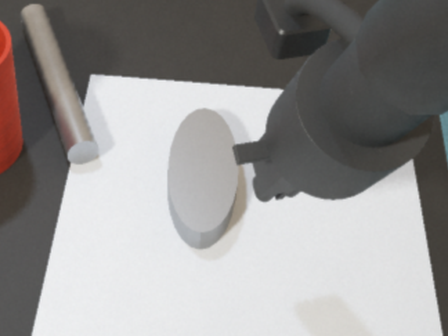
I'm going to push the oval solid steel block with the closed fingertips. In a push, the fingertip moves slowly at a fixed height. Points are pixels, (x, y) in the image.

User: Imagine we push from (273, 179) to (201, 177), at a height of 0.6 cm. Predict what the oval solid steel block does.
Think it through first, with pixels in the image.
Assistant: In the image, it goes mostly left.
The center of mass is at (202, 174).
The push's line passes through the center of mass.
Pushing left, through the center of mass, slides it with almost no turn.
Answer: It slides along with almost no turn.
